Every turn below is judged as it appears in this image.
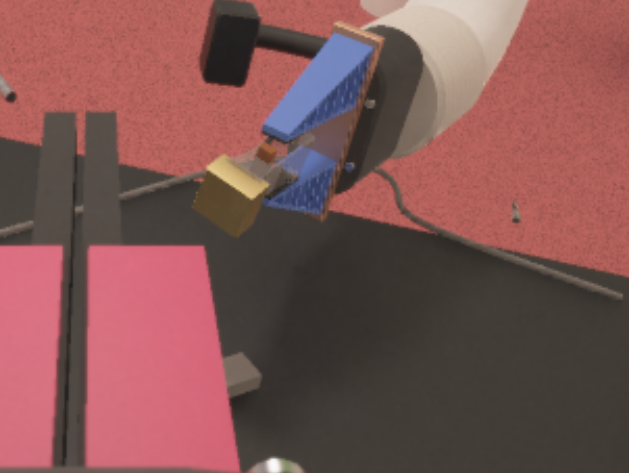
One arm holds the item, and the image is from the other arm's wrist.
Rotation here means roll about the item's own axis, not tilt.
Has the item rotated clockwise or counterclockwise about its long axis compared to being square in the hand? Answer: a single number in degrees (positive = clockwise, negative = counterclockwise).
9
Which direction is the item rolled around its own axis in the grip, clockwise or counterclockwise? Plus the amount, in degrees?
clockwise, 9 degrees
